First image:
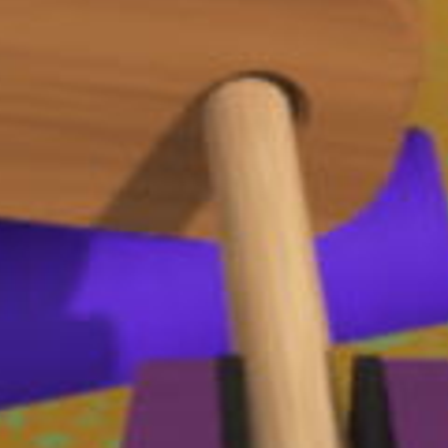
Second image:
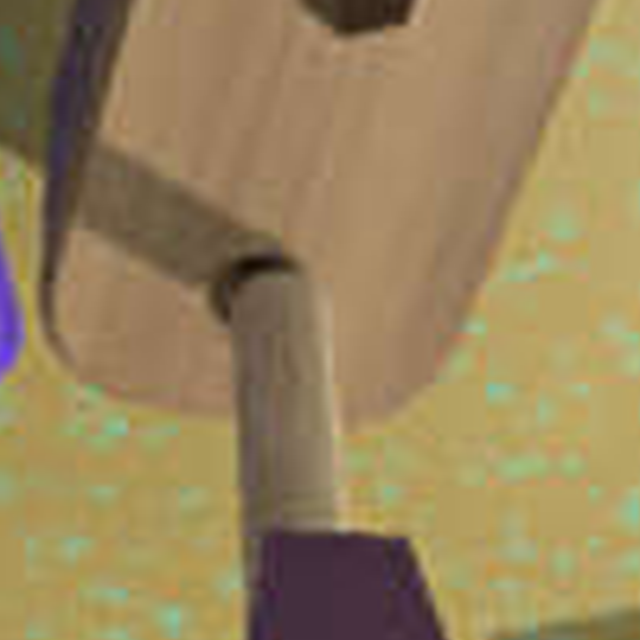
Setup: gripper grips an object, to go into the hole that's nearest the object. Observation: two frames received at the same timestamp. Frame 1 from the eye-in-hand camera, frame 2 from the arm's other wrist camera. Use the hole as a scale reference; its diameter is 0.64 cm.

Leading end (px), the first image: (245, 112)
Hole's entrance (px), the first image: (255, 113)
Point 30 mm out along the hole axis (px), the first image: (284, 428)
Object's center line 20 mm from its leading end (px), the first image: (276, 312)
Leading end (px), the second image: (279, 308)
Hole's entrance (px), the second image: (253, 301)
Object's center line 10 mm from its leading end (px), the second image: (286, 417)
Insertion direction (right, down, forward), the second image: [0.00, -0.57, 0.82]
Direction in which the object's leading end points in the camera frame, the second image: [0.01, -0.60, 0.80]
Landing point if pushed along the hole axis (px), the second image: (278, 291)
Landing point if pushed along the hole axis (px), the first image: (244, 97)
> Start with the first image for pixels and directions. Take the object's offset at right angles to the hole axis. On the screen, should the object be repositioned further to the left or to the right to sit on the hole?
It should be repositioned further to the right.
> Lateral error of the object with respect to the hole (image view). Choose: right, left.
Left
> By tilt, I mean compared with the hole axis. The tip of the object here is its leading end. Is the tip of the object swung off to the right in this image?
No.
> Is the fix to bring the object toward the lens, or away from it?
Away from the lens, 1.5 mm.
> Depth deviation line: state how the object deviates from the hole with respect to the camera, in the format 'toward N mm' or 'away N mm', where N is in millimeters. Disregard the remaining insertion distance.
toward 1.5 mm
